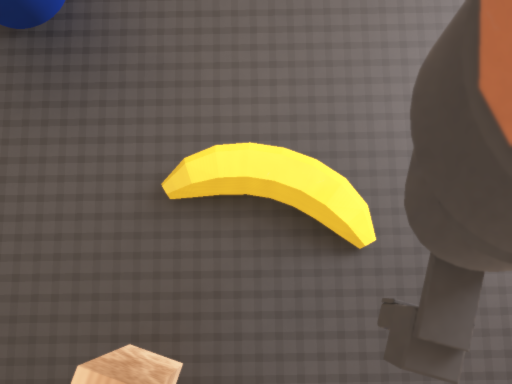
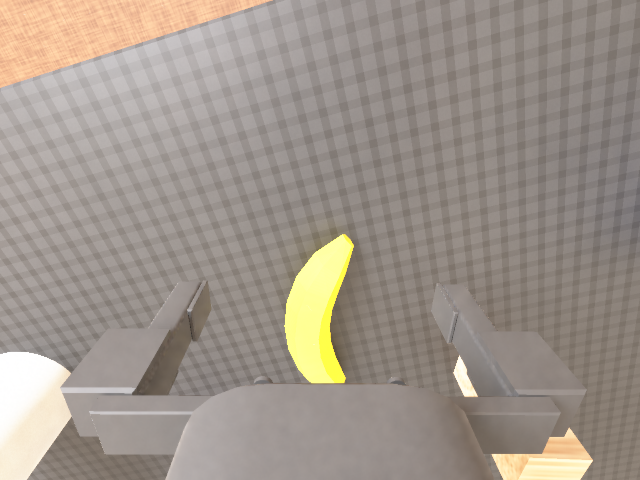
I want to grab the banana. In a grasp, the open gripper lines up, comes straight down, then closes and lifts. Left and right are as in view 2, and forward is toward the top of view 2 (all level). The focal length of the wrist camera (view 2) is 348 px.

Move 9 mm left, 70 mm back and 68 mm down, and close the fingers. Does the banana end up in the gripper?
Yes

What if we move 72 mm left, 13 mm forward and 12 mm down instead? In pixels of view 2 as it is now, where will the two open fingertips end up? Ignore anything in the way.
(57, 256) and (276, 259)

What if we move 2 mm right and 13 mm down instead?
(222, 279) and (430, 281)

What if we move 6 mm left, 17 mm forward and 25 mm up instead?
(168, 295) and (445, 297)

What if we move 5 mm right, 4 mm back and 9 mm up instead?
(216, 314) and (449, 317)

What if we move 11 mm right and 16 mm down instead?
(240, 276) and (445, 278)

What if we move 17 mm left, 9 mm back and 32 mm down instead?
(196, 275) and (382, 277)

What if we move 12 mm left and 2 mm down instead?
(185, 292) and (406, 294)

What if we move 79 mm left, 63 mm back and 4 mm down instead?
(78, 391) and (268, 391)
